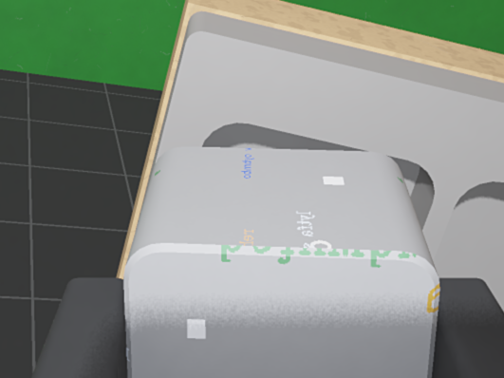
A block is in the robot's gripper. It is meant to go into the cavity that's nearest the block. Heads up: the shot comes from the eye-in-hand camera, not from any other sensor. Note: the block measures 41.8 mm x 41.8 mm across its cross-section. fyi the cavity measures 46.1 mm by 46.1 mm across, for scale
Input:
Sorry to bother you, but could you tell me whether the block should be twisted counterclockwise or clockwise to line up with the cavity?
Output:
Clockwise
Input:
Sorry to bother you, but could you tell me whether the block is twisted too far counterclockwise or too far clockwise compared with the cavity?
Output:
Counterclockwise
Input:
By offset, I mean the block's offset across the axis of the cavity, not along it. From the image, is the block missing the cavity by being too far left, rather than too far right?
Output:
Yes
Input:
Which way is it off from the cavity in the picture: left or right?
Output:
Left
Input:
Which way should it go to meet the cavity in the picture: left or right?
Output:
Right
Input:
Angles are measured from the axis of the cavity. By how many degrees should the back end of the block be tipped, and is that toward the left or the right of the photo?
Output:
3°, toward the right.
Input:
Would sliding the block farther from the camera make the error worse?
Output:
No
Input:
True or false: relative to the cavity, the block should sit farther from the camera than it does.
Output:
True
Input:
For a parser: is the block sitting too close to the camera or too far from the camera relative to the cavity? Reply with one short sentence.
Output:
It is too close to the camera.
